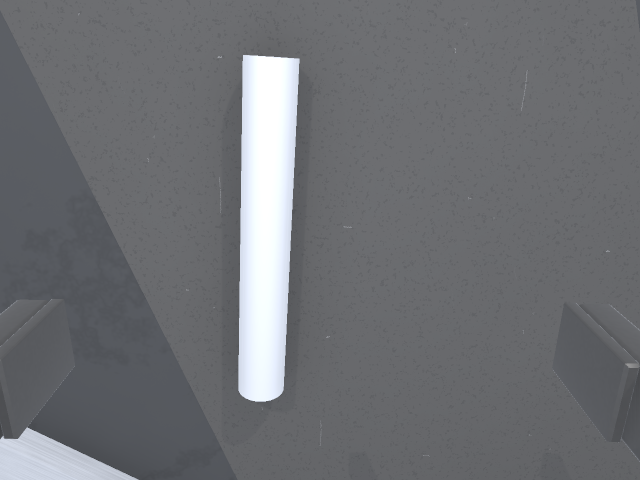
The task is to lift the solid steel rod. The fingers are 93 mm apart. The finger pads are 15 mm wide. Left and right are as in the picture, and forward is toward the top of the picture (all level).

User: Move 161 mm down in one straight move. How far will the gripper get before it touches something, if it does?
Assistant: All the way
